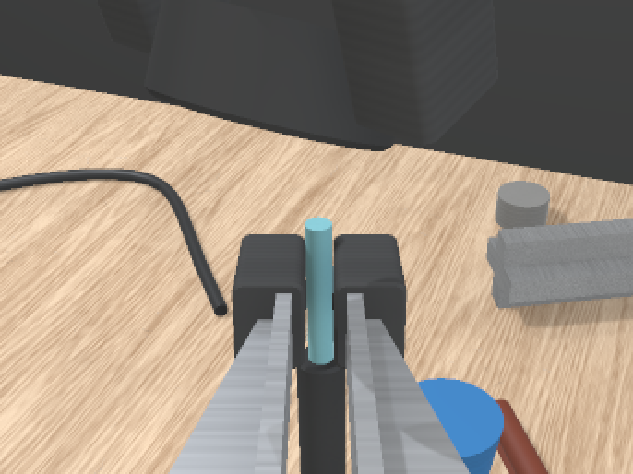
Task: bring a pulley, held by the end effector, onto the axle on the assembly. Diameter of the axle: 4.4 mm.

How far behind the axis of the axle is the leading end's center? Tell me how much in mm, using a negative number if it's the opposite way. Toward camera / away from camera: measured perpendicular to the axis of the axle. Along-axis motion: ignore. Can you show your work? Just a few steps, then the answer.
Leading end at (268, 120), axle at (318, 223)
Gap along the axis ≈ 28.4 mm
Pushed straight on, it lands at (278, 313)
Its miss has a component of 87.3 px toward the viewer
Scale that way ≈ 3.58 px/mm
Offset = 87.3 / 3.58 = 24.4 mm
Answer: -24.4

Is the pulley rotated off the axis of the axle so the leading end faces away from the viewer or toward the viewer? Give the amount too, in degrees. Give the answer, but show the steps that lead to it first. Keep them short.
If it were straight, the pulley would be seen about 67° from end-on
It's seen about 86° from end-on
Its back end leans 86 - 67 = 19° away from the viewer, so its leading end points toward the viewer
Answer: 19° toward

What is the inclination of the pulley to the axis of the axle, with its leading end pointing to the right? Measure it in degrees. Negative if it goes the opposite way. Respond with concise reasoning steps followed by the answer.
Leading end at (268, 120)
10 mm back along its center line: (287, 39)
If it were straight, that would be at (265, 41)
The difference has a component of 22.4 px to the right
At about 8.48 px/mm, that's 22.4 / 8.48 = 2.6 mm
Its back end leans asin(2.6 / 10) = 15° that way, so its leading end points to the left
Answer: -15
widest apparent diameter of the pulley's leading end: 254 px
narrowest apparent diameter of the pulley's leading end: 19 px
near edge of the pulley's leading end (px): (278, 133)
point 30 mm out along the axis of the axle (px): (314, 41)
